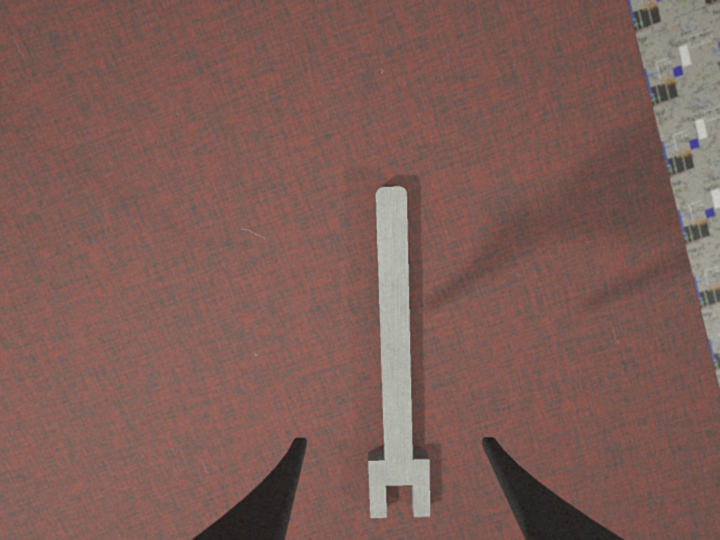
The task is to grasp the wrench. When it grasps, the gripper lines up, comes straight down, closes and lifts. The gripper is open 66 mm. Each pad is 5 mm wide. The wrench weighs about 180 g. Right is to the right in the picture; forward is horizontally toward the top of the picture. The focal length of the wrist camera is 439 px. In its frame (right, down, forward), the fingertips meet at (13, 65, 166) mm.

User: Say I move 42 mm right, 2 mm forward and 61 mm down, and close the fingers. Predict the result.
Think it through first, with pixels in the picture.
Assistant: Open fingertips: (403, 375) and (532, 374)
Their height above the table: 3 mm
Way in: a finger hits the wrench at (404, 381).
Answer: A finger hits the wrench on the way in.

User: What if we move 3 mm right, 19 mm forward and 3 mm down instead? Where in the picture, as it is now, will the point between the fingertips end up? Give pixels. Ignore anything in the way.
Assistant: (402, 392)

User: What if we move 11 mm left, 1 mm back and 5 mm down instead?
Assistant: (365, 436)
